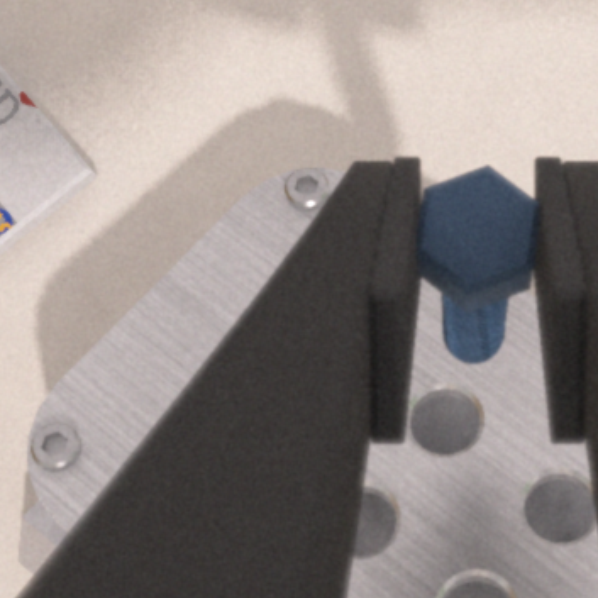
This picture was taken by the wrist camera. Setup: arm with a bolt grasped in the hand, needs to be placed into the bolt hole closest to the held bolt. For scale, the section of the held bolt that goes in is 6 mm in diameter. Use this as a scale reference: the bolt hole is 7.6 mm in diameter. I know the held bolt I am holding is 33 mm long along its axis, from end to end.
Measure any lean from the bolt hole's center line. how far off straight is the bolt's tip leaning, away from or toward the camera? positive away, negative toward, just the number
+10°
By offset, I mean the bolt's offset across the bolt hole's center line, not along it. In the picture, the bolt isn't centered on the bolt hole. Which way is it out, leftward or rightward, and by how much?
Rightward, 3.1 mm
